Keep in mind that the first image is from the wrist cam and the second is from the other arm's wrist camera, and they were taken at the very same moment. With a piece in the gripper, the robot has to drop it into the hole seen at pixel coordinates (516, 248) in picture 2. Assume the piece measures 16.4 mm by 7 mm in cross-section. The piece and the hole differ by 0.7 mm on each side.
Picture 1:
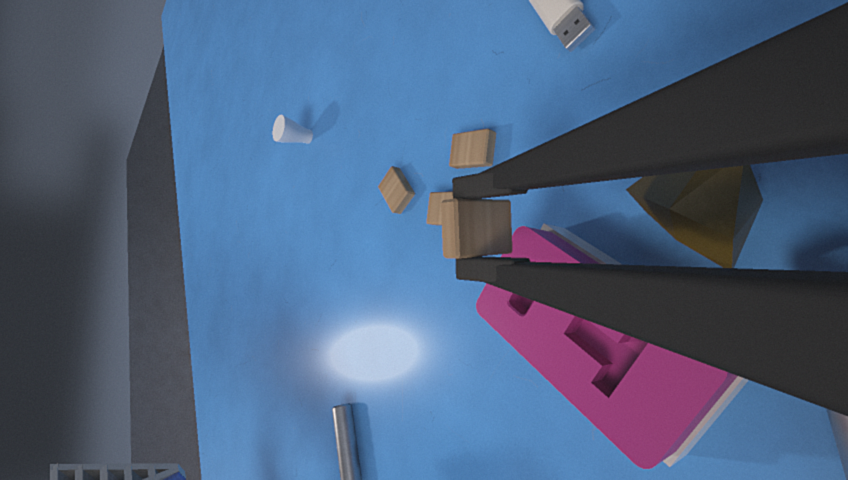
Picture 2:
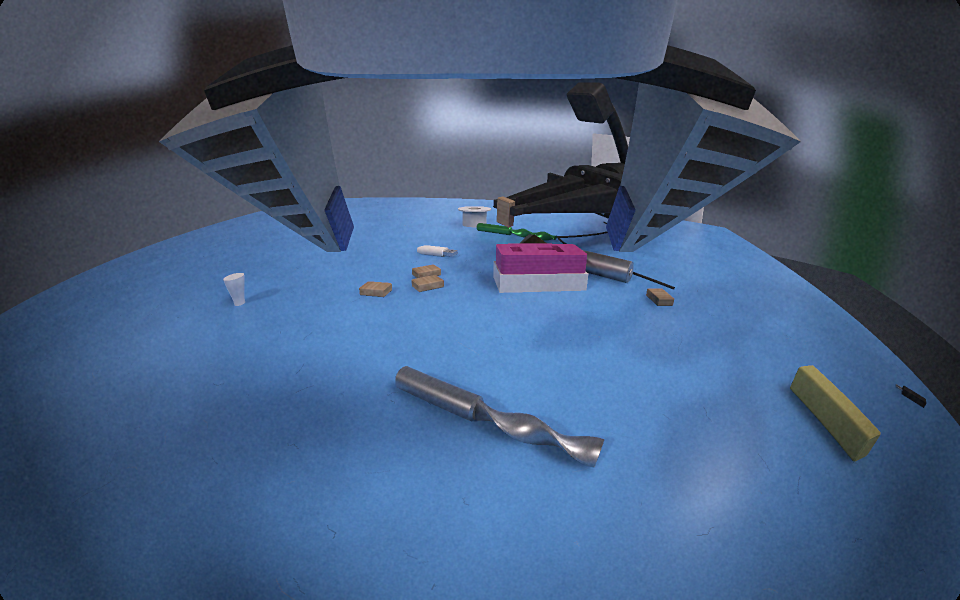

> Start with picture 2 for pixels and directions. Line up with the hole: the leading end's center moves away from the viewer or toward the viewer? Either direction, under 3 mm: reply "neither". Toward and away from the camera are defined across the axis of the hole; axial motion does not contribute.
toward
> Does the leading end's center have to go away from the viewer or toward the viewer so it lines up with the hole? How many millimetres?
15.7 mm toward
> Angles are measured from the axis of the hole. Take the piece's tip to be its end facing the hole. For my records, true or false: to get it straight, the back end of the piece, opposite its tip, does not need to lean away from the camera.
False
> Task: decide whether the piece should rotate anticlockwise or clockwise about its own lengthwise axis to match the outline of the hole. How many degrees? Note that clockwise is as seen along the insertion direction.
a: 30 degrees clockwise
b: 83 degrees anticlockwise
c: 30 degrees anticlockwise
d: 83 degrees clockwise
a
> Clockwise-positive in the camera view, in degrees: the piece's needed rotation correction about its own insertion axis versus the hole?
30°
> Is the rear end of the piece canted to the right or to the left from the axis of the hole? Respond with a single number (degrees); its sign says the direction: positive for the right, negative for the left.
+1
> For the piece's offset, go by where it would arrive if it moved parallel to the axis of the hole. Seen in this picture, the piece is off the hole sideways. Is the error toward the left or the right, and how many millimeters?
Toward the left, 10.4 mm
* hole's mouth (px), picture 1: (526, 288)
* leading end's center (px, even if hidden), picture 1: (504, 226)
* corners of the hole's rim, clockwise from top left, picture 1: (530, 259), (549, 272), (523, 316), (506, 302)
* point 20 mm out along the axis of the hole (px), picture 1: (490, 286)
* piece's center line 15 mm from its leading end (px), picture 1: (469, 228)
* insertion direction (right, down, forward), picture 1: [0.73, 0.10, 0.68]
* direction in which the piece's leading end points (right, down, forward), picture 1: [0.79, -0.05, 0.61]
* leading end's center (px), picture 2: (504, 224)
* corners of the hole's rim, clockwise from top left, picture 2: (509, 246), (518, 246), (523, 251), (513, 251)
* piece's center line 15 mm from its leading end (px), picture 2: (505, 208)
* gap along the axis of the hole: 17.6 mm
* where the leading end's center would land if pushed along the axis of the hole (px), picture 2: (504, 243)
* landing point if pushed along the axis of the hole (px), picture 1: (536, 233)
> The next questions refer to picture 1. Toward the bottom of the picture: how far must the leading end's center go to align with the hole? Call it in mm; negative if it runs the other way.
+18.8
